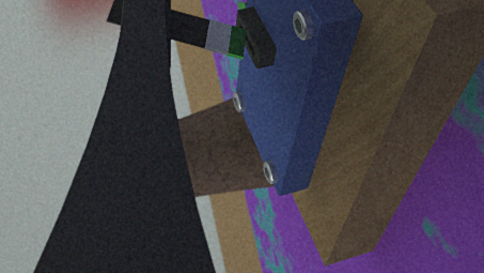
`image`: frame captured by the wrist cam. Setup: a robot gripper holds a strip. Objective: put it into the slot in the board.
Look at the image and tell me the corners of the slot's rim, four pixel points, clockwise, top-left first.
(239, 21), (254, 51), (253, 57), (238, 27)
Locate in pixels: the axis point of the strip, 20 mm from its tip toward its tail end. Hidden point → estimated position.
(169, 23)
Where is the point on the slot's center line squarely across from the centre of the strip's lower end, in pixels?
(235, 41)
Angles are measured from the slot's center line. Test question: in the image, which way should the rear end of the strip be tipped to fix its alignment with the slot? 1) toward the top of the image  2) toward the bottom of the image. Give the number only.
2
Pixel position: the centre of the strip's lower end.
(244, 44)
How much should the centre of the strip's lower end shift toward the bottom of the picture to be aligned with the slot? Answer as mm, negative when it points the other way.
-1.2
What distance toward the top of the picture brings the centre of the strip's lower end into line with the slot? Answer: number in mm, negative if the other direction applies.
+1.2
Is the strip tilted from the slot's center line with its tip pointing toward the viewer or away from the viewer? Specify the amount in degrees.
8 degrees toward
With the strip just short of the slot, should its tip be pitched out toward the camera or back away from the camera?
Back away from the camera
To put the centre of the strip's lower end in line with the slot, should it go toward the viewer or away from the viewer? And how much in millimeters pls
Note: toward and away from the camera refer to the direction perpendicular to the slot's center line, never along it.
7.4 mm away
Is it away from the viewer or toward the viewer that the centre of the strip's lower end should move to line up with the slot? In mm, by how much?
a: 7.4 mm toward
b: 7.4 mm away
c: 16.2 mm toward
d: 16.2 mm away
b
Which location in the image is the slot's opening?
(246, 39)
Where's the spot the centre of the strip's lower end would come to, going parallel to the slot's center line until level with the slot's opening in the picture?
(255, 41)
